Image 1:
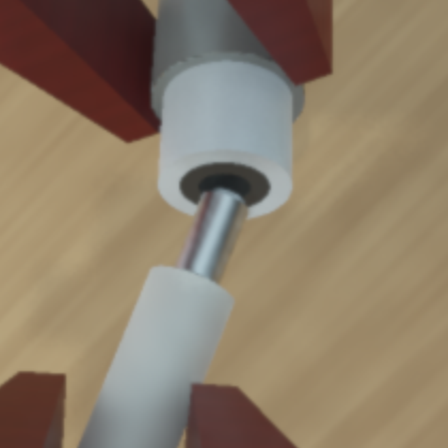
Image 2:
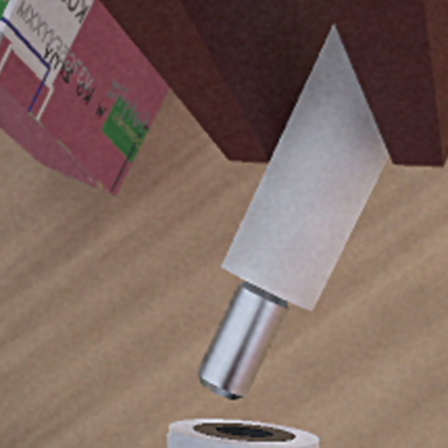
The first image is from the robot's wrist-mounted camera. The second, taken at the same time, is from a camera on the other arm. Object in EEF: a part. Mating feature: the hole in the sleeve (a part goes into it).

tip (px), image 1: (228,197)
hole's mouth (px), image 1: (224,187)
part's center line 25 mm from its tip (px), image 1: (144,406)
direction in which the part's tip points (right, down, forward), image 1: [0.37, -0.90, 0.23]
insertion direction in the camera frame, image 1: [0.06, -0.91, 0.41]
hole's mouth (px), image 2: (244,432)
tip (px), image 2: (218,391)
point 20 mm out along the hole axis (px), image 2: (262,233)
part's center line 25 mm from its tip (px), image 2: (333,149)
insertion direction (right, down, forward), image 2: [-0.09, 0.97, 0.22]
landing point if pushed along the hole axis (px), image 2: (214,436)
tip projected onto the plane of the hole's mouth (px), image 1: (229,162)

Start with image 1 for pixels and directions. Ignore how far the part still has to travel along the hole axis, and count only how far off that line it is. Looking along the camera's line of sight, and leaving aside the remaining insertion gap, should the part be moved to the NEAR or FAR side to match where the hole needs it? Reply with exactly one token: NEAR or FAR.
FAR

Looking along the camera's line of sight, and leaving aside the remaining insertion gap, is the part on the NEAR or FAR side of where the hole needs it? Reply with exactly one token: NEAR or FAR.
NEAR

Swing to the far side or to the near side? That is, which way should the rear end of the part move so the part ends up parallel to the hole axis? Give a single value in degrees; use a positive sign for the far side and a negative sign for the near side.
-9

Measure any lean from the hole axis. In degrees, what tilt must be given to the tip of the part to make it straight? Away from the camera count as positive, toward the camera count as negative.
+9°

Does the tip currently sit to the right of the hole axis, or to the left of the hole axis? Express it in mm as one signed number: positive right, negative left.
0.4

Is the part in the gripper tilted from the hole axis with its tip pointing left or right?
right

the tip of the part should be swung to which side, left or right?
left
